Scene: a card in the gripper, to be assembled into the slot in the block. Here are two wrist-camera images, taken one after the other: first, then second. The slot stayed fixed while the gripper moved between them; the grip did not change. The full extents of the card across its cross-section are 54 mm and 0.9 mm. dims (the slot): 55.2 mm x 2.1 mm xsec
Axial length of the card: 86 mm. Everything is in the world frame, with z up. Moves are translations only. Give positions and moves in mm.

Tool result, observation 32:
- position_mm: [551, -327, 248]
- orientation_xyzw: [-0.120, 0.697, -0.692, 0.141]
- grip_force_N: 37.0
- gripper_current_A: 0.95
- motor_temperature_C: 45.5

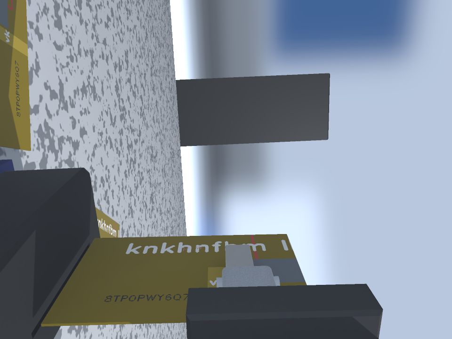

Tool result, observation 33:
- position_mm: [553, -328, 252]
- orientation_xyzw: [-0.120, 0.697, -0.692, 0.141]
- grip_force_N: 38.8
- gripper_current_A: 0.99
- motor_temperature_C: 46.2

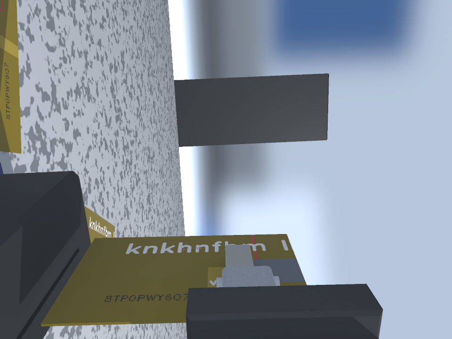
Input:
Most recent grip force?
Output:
38.8 N

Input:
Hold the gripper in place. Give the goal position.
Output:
[553, -328, 252]
